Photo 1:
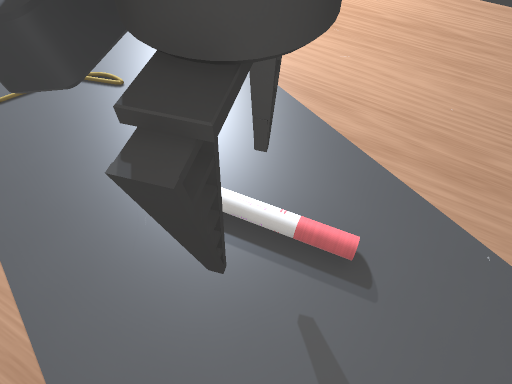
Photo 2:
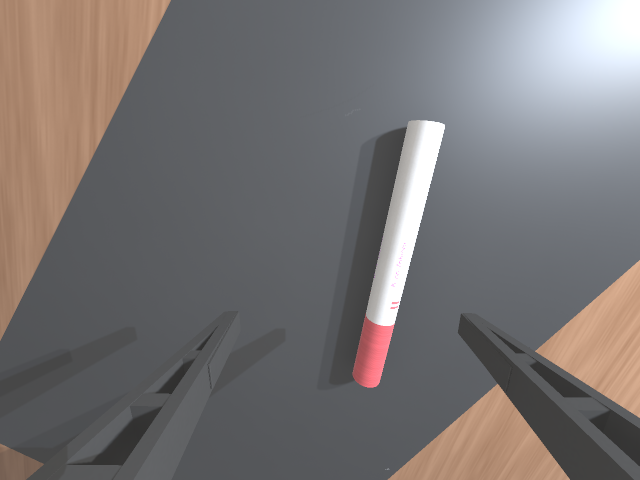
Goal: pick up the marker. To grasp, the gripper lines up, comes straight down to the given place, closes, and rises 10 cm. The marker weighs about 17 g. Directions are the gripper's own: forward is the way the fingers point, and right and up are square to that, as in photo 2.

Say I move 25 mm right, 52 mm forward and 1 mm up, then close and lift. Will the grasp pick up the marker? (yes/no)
yes

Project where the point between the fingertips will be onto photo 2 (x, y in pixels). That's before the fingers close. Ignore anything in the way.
(386, 263)

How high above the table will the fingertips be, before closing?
7 mm
